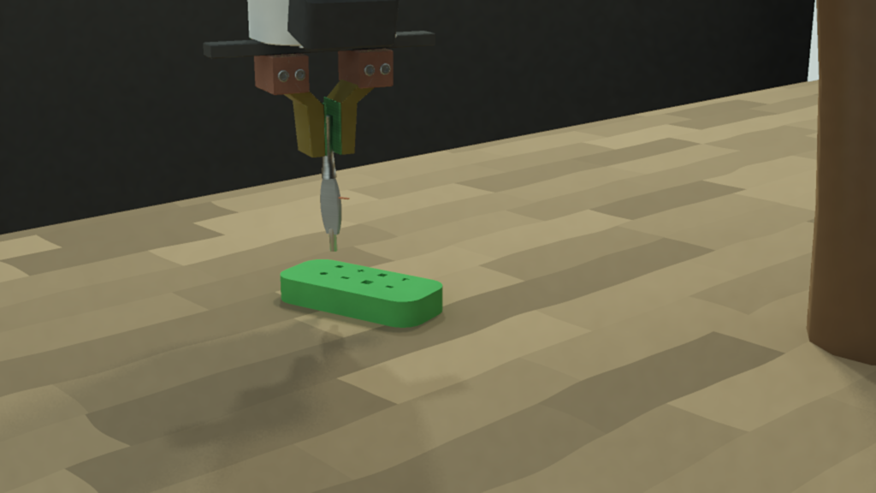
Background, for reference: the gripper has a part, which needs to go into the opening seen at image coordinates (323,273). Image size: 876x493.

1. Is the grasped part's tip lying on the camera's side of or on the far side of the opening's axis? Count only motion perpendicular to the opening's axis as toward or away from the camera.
camera's side
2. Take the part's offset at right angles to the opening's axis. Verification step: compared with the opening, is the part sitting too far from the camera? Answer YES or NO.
NO
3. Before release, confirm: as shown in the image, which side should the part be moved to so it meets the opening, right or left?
Left
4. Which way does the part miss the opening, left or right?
right
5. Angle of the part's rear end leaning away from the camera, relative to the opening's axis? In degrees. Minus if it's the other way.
1
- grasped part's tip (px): [333, 250]
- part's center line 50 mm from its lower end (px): [327, 151]
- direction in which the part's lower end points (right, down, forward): [0.04, 0.96, 0.28]
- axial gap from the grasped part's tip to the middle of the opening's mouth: 16.8 mm
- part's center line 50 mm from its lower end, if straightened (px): [331, 151]
